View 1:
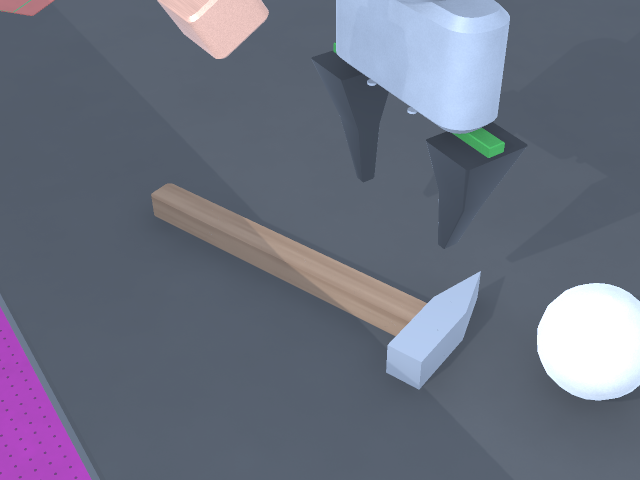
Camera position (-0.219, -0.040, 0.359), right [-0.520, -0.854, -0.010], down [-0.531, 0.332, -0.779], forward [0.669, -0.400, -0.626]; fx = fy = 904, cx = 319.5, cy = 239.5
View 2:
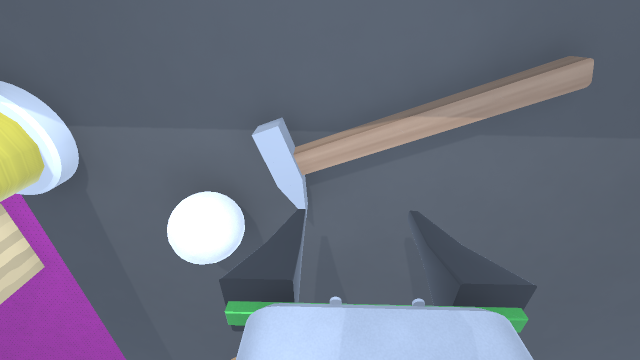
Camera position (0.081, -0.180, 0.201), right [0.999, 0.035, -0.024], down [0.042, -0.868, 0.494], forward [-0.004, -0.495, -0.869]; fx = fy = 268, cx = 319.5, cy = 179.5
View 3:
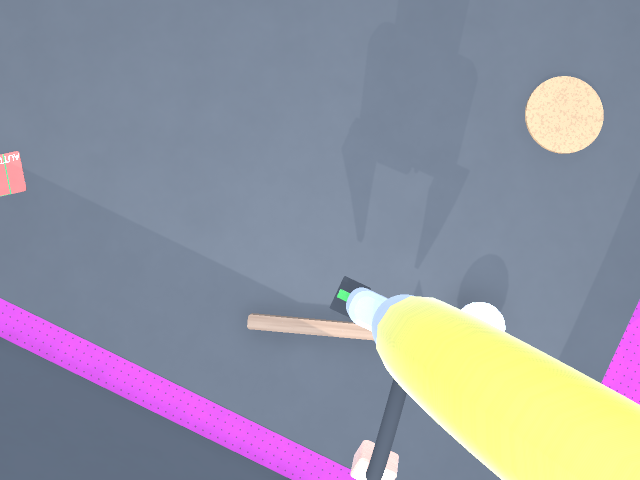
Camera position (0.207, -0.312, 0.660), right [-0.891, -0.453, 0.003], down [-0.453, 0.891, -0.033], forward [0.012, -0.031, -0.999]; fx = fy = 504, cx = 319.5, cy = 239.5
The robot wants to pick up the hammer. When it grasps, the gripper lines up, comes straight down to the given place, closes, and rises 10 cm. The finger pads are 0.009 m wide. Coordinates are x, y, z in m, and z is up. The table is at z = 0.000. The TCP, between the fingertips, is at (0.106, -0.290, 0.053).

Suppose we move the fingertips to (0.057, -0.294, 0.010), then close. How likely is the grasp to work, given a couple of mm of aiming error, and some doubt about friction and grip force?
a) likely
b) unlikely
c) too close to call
a

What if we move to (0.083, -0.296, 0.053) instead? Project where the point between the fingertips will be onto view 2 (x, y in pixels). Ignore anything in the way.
(322, 219)

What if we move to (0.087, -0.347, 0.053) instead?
(325, 270)

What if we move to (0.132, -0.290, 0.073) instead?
(400, 236)

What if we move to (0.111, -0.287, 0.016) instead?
(358, 183)

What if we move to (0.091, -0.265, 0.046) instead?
(336, 176)

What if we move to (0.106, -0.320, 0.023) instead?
(349, 221)

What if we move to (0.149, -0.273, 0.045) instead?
(420, 189)
